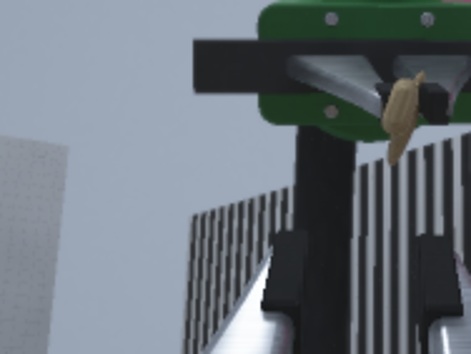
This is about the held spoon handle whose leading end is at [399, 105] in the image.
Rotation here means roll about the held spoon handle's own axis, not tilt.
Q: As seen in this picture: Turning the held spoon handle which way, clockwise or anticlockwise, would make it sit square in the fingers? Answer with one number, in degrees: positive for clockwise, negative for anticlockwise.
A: -20

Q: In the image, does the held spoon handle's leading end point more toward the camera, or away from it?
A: toward

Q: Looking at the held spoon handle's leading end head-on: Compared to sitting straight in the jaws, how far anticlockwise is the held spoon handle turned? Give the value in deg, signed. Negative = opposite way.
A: -20

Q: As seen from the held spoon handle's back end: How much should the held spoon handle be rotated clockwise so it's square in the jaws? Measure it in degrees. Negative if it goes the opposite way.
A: 20

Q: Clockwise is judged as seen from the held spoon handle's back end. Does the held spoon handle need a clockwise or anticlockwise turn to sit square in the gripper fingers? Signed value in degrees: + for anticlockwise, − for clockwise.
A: -20
